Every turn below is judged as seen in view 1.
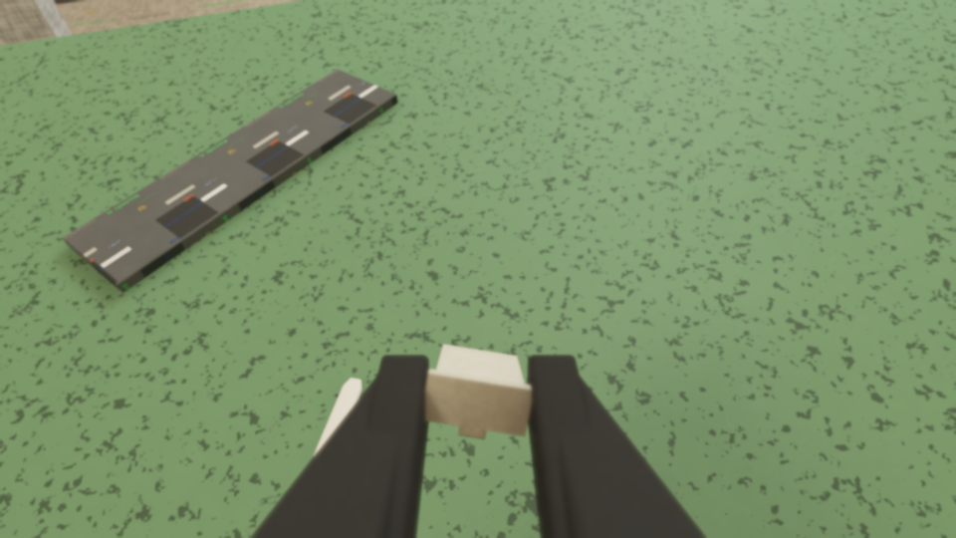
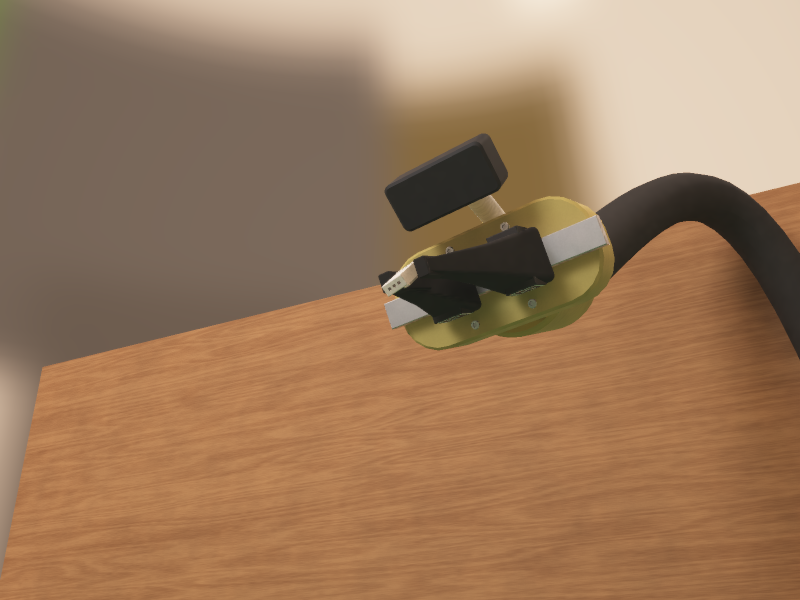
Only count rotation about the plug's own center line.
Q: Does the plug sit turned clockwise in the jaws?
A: yes

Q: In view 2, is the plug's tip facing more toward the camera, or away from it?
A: toward
